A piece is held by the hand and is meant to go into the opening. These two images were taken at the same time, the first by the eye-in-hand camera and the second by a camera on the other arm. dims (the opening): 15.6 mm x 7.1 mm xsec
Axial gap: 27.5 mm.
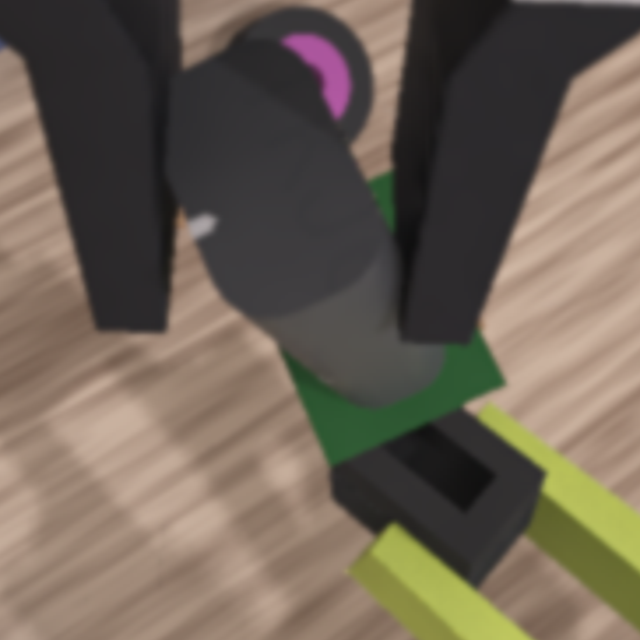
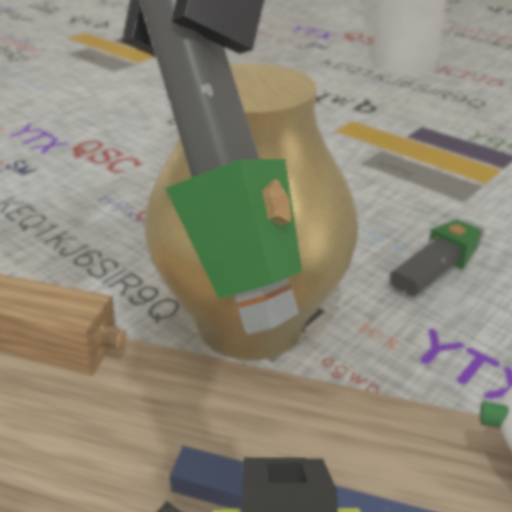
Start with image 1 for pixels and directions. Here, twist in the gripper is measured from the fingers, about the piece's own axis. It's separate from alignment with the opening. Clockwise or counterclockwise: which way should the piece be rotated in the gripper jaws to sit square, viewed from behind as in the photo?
Clockwise
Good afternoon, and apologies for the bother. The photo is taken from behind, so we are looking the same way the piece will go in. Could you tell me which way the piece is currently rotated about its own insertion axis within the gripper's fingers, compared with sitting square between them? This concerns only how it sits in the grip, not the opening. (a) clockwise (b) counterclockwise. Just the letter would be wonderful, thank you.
b
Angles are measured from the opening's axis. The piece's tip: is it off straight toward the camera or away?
Away, by 15°.
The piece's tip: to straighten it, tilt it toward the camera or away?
Toward, by 15°.
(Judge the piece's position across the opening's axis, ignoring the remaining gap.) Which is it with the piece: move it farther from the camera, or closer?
Move it closer to the camera, 1 mm.
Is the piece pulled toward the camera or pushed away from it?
pushed
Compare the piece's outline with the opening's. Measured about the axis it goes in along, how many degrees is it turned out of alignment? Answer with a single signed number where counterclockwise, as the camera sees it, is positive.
-27 degrees
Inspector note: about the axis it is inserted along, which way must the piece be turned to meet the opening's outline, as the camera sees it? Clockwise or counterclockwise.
counterclockwise
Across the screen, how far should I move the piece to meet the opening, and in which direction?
5 mm to the right
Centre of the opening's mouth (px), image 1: (435, 458)
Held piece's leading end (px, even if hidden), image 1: (404, 364)
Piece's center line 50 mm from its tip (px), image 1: (336, 273)
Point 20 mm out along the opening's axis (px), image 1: (441, 402)
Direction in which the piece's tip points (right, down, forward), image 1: [0.21, 0.26, 0.94]
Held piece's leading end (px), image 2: (273, 323)
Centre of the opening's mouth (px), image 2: (286, 472)
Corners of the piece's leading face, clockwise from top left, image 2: (247, 334), (274, 319), (297, 313), (272, 328)
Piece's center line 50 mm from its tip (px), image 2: (205, 99)
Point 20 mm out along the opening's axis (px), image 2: (283, 363)
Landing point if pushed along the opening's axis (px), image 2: (277, 466)
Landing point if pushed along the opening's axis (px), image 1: (401, 445)
